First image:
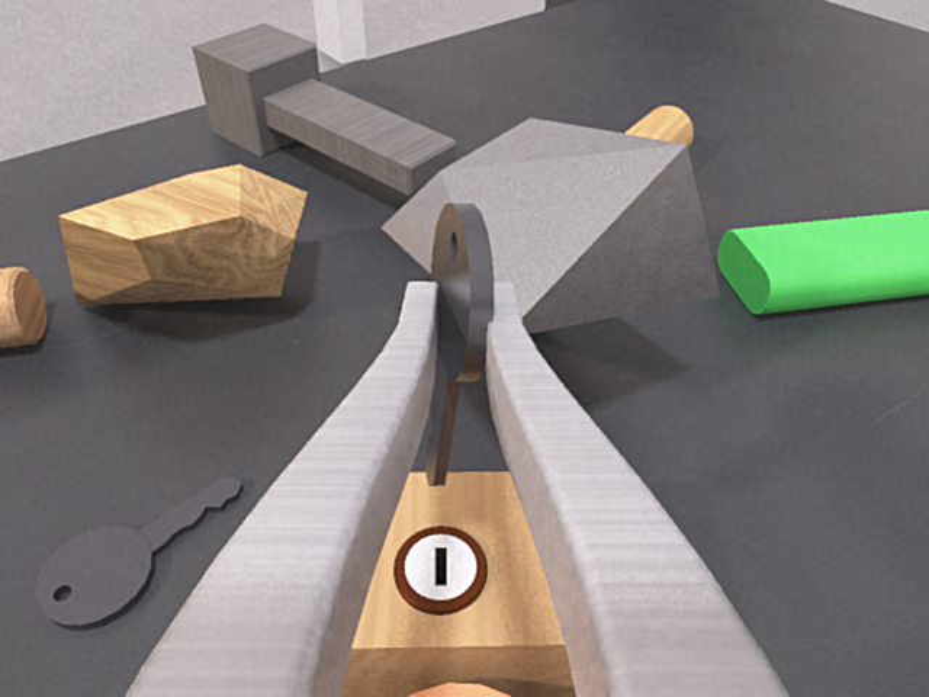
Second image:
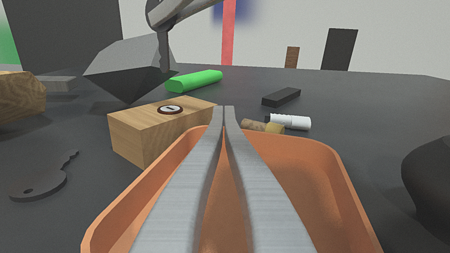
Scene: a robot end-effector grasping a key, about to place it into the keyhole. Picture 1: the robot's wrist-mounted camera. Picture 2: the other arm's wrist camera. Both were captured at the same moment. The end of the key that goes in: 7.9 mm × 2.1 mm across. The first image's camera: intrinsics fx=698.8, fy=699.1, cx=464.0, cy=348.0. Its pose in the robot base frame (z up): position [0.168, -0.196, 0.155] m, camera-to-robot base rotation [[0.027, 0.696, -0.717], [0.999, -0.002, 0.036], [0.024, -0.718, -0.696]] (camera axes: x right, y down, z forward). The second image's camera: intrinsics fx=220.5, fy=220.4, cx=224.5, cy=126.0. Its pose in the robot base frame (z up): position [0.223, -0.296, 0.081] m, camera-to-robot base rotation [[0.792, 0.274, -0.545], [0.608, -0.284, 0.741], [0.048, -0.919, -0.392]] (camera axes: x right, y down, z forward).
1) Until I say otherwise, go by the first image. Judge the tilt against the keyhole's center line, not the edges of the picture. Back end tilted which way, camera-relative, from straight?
Away from the camera.
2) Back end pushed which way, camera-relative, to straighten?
Toward the camera.
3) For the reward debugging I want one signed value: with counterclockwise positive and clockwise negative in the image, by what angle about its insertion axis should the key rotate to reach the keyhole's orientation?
-10°
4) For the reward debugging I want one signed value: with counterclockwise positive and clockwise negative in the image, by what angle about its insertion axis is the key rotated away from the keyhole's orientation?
10°
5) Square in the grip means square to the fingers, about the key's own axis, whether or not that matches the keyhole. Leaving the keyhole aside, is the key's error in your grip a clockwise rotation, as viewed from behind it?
No
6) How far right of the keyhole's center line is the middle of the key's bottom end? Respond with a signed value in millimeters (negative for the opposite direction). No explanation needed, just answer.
-1.3
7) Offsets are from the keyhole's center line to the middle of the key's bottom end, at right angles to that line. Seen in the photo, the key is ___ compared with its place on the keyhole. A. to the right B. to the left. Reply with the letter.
B
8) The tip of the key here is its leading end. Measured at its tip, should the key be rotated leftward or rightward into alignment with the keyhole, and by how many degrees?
Rightward, 6°
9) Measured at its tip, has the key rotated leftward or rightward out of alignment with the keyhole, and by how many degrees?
Leftward, 6°
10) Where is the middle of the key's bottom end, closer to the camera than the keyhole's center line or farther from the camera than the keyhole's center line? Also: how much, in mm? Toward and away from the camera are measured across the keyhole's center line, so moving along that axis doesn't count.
Farther, 2.2 mm
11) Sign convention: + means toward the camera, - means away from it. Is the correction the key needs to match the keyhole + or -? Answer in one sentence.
The correction is +.
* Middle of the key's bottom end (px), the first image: [433, 480]
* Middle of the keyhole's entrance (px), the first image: [440, 566]
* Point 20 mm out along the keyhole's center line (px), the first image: [440, 509]
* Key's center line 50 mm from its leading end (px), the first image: [468, 218]
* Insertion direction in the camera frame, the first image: [-0.02, 0.72, 0.70]
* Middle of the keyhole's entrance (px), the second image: [170, 108]
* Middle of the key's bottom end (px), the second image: [164, 72]
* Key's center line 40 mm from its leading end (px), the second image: [160, 9]
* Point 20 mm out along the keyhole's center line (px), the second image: [168, 81]
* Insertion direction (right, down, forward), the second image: [-0.05, 0.92, 0.39]
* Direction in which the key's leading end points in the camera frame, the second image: [0.00, 0.97, 0.24]
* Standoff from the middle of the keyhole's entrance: 25.7 mm
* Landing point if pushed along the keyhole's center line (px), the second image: [166, 108]
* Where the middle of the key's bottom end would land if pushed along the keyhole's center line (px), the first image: [434, 556]
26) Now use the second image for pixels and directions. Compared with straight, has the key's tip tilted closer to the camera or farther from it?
Closer to the camera.
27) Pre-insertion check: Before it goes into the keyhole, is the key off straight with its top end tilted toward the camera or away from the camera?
Its top end is tilted 10° away from the camera.
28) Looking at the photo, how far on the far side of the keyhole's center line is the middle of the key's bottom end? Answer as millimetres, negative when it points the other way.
0.9
